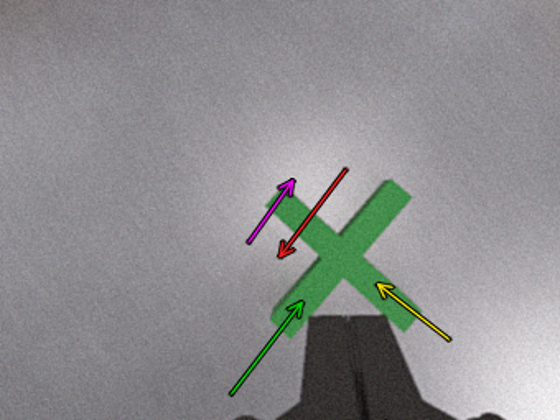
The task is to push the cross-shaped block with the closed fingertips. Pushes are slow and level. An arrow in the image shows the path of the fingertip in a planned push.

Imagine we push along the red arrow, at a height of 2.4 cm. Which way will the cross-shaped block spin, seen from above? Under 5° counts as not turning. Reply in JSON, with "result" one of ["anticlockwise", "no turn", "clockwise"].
{"result": "anticlockwise"}
